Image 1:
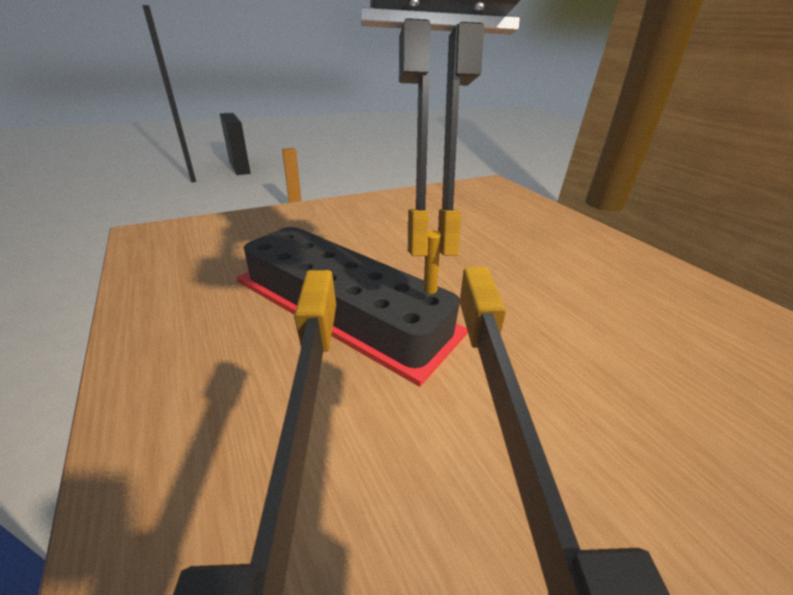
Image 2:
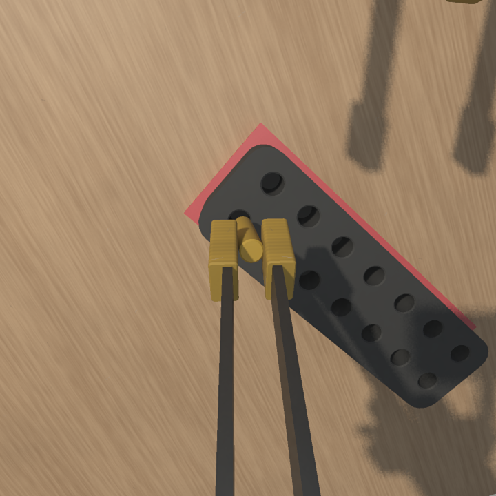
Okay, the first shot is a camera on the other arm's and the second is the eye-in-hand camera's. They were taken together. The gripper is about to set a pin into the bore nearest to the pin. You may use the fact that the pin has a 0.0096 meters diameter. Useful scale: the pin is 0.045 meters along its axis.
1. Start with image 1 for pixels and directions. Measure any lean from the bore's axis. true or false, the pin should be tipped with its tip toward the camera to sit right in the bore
true

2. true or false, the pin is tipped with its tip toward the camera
false

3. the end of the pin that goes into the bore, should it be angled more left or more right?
left

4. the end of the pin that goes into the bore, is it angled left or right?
right
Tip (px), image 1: (430, 290)
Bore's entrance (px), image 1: (430, 300)
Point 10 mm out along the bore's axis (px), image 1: (432, 288)
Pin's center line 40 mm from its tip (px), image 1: (433, 239)
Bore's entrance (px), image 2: (239, 221)
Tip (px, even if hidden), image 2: (242, 225)
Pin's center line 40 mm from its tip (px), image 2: (250, 248)
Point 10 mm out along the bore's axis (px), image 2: (240, 226)
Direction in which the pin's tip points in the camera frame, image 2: [-0.09, -0.28, 0.96]
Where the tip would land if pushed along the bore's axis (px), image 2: (242, 221)
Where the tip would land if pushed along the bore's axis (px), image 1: (429, 300)

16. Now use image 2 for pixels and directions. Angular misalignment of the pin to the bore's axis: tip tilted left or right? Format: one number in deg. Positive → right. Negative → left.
-3.5

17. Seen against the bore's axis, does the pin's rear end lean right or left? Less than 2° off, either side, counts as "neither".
Right
